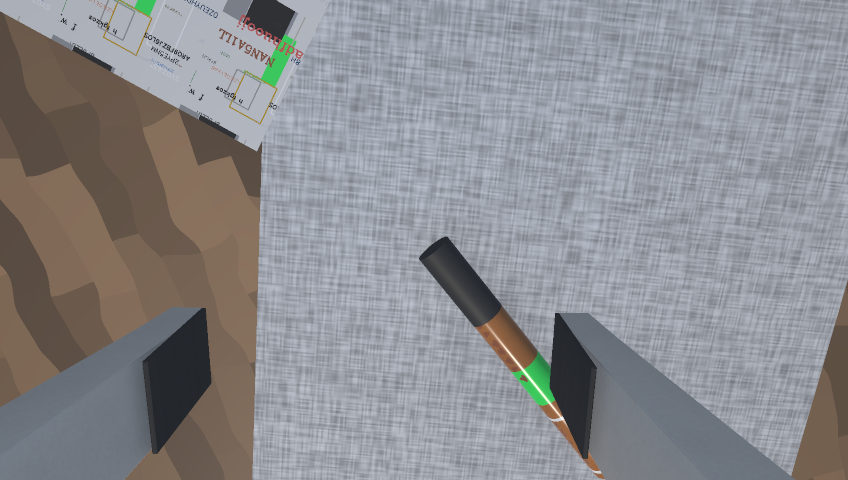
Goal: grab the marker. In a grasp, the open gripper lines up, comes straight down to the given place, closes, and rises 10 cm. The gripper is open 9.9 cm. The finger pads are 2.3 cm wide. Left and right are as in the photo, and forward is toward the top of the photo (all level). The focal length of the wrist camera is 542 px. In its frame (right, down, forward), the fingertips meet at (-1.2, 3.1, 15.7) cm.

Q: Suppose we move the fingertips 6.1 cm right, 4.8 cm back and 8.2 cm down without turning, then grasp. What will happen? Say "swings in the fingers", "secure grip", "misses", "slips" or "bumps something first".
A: slips

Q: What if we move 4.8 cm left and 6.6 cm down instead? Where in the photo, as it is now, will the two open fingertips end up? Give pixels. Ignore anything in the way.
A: (152, 278) and (397, 281)

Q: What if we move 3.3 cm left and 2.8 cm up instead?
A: (24, 396) and (443, 402)
